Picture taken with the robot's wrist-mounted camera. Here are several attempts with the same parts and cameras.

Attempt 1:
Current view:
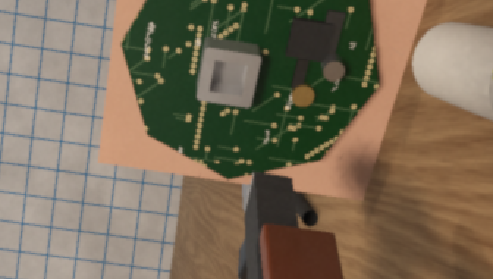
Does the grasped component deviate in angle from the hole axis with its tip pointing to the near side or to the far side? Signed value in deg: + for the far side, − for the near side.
1.2

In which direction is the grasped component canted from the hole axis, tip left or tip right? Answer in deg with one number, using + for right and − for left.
0.9

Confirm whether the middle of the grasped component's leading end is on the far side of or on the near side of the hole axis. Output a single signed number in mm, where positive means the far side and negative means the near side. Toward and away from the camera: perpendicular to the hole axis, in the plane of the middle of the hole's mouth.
2

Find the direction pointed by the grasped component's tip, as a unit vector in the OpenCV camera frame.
[0.01, -0.61, 0.79]

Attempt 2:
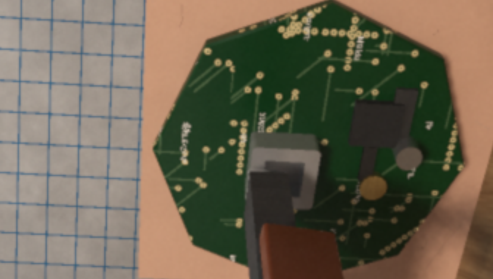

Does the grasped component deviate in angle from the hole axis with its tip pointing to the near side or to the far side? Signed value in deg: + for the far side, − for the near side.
0.0

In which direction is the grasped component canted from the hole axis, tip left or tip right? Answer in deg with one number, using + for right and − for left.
0.0

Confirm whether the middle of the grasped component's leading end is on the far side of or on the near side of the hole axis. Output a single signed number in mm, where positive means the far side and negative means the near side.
-1

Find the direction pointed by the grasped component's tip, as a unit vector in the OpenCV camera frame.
[-0.01, -0.62, 0.78]

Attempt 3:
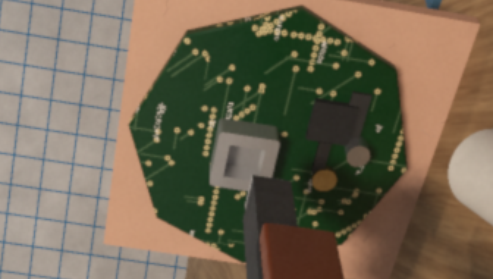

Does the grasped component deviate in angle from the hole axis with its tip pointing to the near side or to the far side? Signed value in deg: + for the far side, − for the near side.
1.9

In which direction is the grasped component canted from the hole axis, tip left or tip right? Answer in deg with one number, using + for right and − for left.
-0.4

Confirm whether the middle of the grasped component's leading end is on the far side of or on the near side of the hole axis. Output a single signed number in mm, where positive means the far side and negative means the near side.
-6

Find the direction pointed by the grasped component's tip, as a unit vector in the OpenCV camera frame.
[0.00, -0.59, 0.81]
